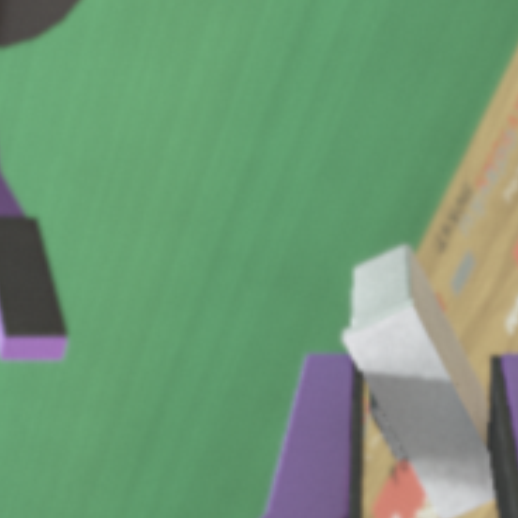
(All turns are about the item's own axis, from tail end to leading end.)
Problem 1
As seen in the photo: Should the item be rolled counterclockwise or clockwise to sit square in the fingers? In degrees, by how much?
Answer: clockwise, 26°
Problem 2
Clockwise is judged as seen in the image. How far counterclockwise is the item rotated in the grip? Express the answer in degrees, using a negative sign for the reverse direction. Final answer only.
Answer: 26
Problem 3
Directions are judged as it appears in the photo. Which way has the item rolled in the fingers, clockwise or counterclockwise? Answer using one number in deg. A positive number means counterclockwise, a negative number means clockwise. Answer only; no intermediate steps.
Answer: 26
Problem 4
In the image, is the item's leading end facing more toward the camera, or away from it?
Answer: away
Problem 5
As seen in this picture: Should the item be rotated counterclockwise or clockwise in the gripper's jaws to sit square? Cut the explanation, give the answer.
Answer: clockwise
